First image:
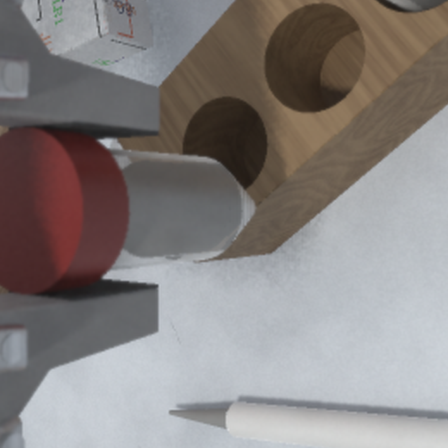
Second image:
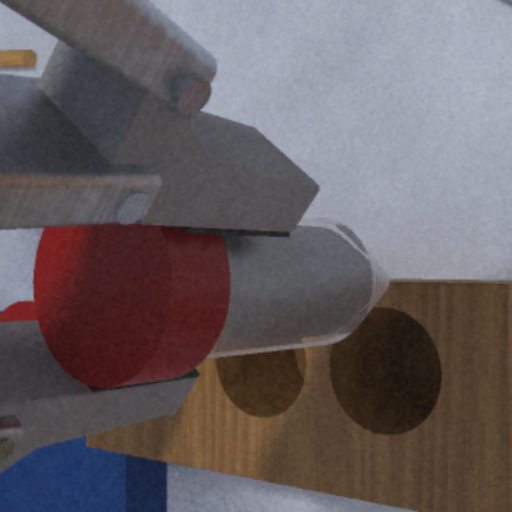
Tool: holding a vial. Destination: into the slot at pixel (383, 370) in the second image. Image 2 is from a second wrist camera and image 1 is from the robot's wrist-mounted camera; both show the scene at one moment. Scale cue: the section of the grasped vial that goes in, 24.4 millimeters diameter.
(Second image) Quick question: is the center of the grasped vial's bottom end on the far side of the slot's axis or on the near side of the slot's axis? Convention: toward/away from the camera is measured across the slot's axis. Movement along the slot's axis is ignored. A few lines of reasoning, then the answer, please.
The second image: leading end at (376, 280), slot at (383, 370)
The first image: leading end at (245, 207), slot at (223, 146)
Let g be the gap along the axis, d the offset away from the second image's camera, and s the offset downward in the second image
s ≈ -19.2 mm
In the second image it looks -2.4 mm out along the axis: 0.51 g + 0.86 d + 0.08 s = -2.4
In the first image it looks -7.5 mm out along the axis: 0.54 g - 0.49 d + 0.68 s = -7.5
Solving: g = 6.1 mm, d = -4.6 mm
=> near side
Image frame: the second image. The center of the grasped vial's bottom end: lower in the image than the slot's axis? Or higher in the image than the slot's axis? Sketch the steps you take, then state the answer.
Leading end at (376, 280), slot at (383, 370)
Gap along the axis ≈ 6.2 mm
Pushed straight in, it lands at (391, 280)
Its miss has a component of 89.4 px toward the top of the picture
Scale that way ≈ 4.66 px/mm
Offset = 89.4 / 4.66 = 19.2 mm
=> higher
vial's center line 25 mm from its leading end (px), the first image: (190, 208)
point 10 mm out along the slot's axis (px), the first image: (202, 144)
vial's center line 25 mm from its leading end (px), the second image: (307, 281)
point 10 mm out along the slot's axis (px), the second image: (358, 375)
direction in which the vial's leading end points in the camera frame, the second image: [0.63, 0.01, 0.78]
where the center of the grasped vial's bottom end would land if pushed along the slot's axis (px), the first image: (257, 207)
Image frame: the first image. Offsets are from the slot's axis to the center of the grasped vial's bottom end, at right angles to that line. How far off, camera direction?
11.7 mm too close to the camera.
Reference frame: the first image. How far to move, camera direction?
11.7 mm away from the camera.
